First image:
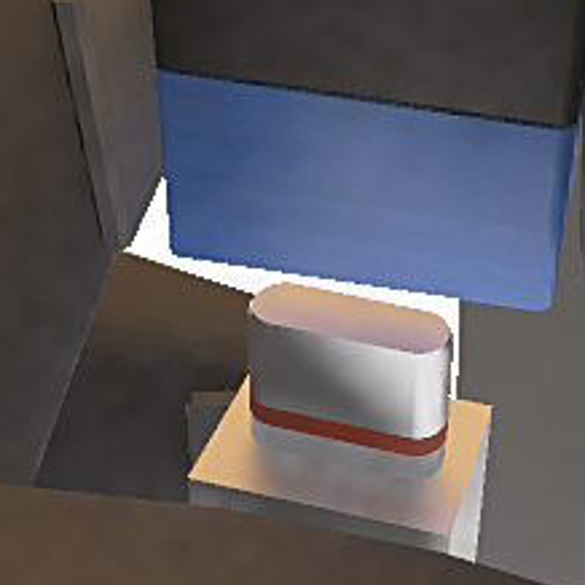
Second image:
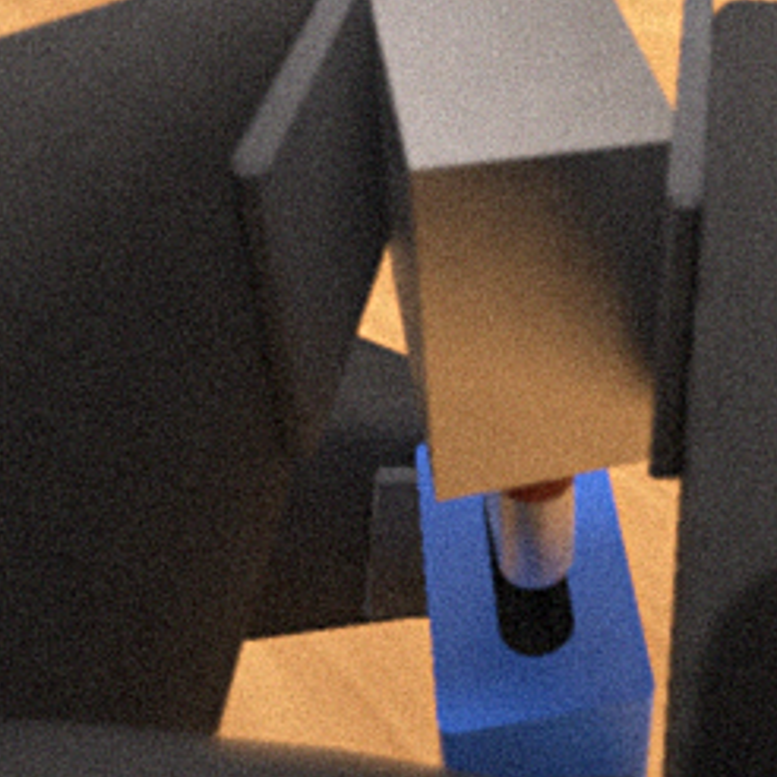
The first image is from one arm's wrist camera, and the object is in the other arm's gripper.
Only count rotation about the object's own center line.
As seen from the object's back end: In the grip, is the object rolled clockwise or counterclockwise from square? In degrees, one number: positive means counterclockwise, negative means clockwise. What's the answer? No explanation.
19

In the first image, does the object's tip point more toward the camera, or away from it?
Toward
